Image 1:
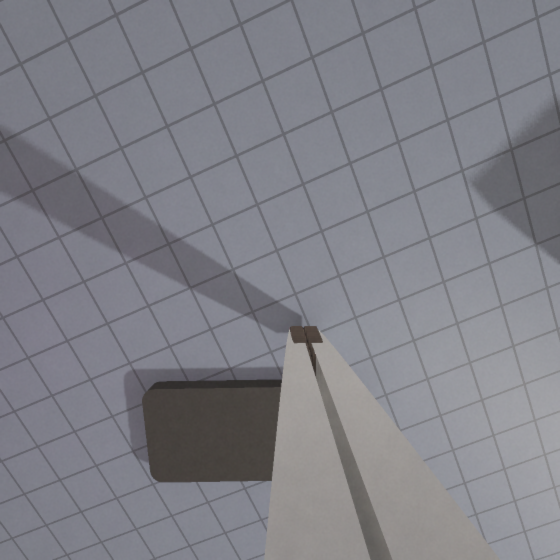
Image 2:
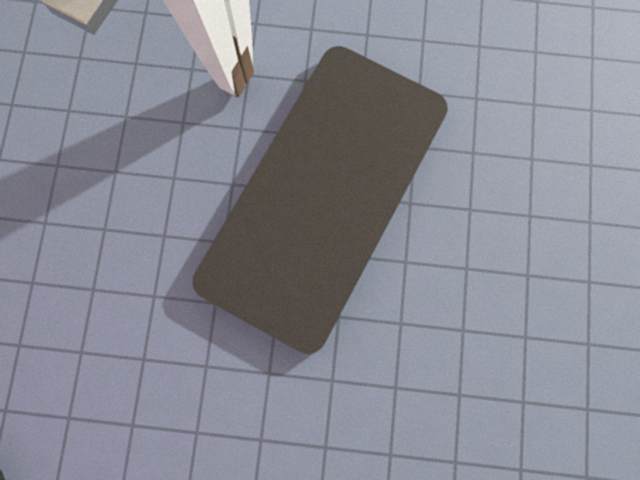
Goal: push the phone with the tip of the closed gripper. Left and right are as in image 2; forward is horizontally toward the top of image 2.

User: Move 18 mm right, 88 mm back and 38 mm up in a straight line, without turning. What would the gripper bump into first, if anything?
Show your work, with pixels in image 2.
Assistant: Path of the gripper's tip: (237, 79) to (259, 229)
Height above the table: 5 mm to 43 mm
Nothing is in the way.
Answer: Nothing
